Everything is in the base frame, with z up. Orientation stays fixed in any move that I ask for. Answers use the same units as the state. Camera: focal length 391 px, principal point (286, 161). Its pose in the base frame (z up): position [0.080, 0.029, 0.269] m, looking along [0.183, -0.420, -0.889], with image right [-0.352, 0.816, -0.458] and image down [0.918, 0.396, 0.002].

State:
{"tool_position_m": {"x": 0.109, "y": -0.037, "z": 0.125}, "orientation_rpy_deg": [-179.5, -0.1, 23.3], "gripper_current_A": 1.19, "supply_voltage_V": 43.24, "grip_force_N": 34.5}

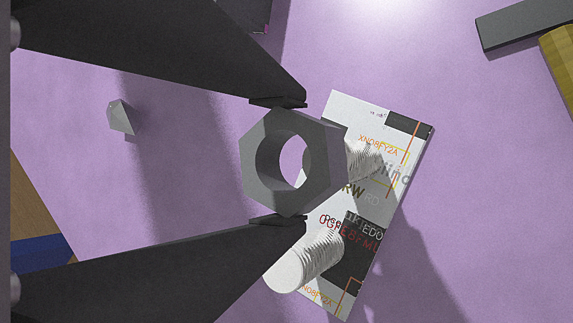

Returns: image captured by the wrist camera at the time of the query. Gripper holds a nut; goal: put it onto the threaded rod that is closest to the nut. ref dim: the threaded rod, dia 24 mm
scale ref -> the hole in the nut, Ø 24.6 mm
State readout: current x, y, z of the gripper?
{"x": 0.109, "y": -0.037, "z": 0.125}

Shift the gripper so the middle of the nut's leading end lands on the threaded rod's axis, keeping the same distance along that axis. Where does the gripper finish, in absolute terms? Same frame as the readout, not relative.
{"x": 0.107, "y": -0.032, "z": 0.125}

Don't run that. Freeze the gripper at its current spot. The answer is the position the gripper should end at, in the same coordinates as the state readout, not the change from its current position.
{"x": 0.109, "y": -0.037, "z": 0.125}
